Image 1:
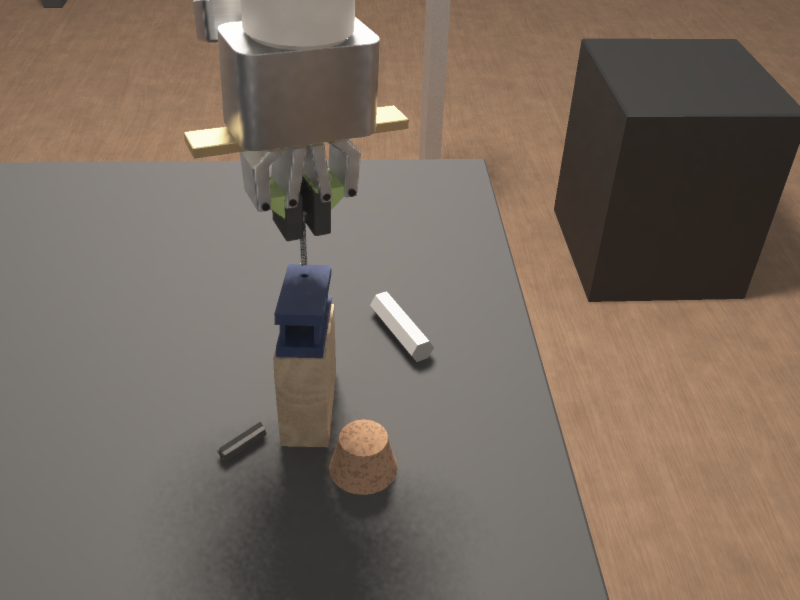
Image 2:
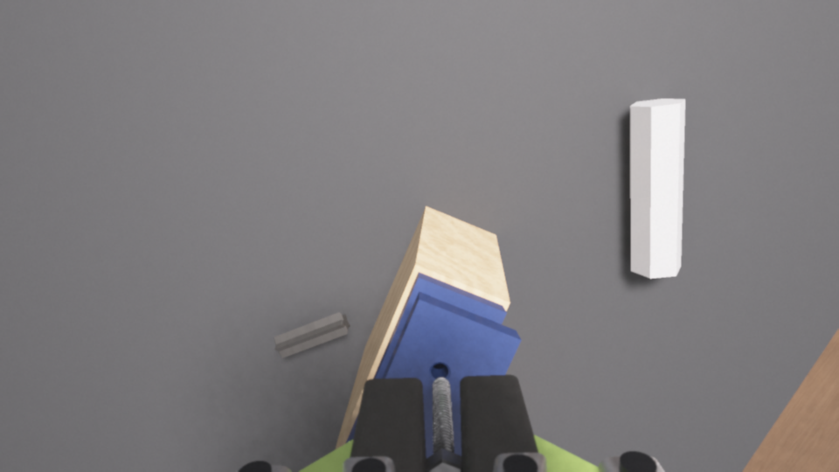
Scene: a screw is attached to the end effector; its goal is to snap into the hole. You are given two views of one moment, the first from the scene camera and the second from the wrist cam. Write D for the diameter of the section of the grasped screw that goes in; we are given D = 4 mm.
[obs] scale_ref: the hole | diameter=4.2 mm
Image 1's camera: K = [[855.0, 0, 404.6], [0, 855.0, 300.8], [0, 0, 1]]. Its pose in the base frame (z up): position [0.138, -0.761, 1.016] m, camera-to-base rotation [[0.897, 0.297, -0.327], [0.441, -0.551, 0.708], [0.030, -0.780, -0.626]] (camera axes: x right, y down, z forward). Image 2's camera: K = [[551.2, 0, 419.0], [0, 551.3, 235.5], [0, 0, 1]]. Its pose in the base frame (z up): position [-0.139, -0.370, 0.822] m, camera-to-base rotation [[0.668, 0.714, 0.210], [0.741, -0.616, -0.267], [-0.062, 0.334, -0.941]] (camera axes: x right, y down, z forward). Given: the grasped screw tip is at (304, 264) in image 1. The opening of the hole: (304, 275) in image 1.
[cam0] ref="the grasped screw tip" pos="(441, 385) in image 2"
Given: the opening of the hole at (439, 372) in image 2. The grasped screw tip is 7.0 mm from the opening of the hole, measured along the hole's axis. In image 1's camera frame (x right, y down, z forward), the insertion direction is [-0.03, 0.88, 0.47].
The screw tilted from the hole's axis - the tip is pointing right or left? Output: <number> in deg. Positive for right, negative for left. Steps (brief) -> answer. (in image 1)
Tip at (304, 264)
10 mm back along its center line: (303, 249)
If it were straight, that would be at (303, 249)
The difference has a component of 0.3 px left
At about 1.73 px/mm, that's 0.3 / 1.73 = 0.2 mm
Its tail end leans asin(0.2 / 10) = 1° that way, so its tip points right
So: 1
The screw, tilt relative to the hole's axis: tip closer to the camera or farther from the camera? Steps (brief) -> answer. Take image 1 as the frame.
Tip at (304, 264)
10 mm back along its center line: (303, 249)
If it were straight, that would be at (303, 249)
The difference has a component of 0.3 px closer to the camera
At about 0.72 px/mm, that's 0.3 / 0.72 = 0.4 mm
Its tail end leans asin(0.4 / 10) = 2° that way, so its tip points farther from the camera
So: farther
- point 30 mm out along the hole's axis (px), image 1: (303, 228)
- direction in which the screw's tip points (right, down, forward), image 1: [-0.02, 0.86, 0.51]
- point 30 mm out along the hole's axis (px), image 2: (447, 440)
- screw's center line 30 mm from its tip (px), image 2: (444, 468)
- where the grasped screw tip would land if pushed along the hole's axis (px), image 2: (439, 372)
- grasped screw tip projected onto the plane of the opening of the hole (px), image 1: (304, 275)
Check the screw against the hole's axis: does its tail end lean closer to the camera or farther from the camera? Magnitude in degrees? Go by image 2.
farther, 2 degrees
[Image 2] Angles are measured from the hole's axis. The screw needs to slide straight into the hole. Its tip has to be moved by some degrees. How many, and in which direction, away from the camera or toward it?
2 degrees, away from the camera.
